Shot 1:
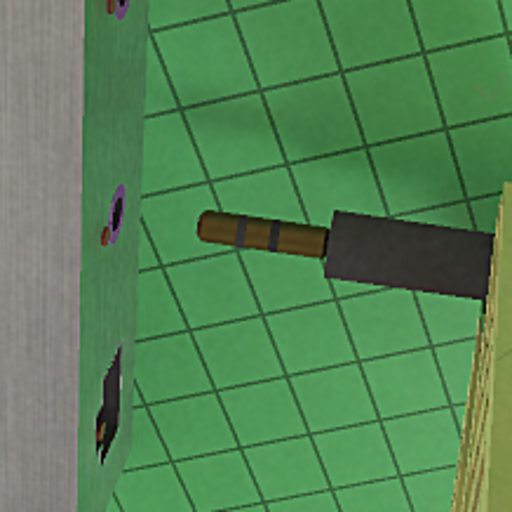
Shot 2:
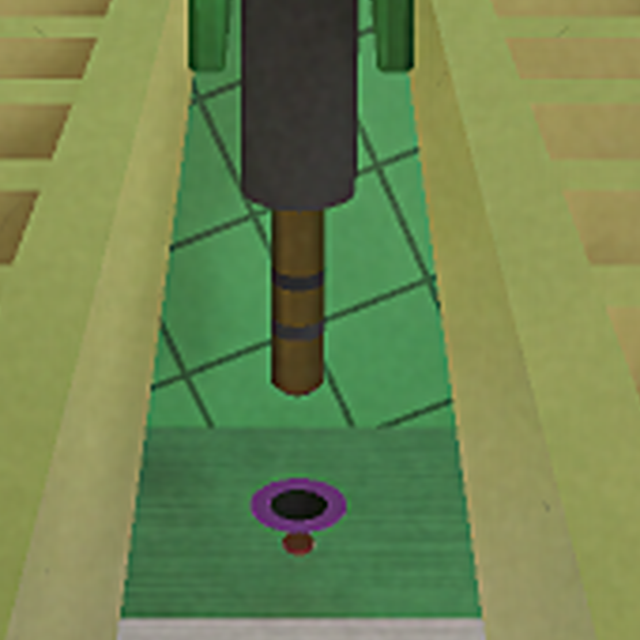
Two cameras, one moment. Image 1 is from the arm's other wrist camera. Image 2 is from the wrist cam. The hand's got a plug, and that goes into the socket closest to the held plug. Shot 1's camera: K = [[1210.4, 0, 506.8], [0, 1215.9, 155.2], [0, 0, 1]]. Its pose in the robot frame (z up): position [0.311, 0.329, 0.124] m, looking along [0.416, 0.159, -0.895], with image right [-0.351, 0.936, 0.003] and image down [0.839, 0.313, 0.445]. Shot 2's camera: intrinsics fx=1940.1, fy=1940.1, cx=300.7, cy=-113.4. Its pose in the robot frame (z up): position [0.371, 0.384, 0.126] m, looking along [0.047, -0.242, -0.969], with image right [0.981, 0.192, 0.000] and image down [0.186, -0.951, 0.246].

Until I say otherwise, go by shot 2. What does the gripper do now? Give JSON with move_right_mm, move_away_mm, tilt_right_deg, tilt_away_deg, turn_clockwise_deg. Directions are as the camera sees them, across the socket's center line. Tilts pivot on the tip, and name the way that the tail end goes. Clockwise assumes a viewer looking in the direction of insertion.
{"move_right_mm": 0.1, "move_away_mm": 0.0, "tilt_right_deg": 0, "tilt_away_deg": 0, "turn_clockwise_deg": 0}
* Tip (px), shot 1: (199, 224)
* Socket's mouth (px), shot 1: (116, 213)
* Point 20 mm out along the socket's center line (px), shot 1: (304, 240)
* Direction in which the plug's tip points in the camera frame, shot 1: [-0.99, -0.15, -0.08]
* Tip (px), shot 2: (297, 387)
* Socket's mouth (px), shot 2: (298, 505)
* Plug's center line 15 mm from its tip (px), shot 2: (299, 173)
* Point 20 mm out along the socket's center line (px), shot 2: (299, 228)
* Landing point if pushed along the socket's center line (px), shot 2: (297, 505)
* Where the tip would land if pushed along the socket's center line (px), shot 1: (116, 213)
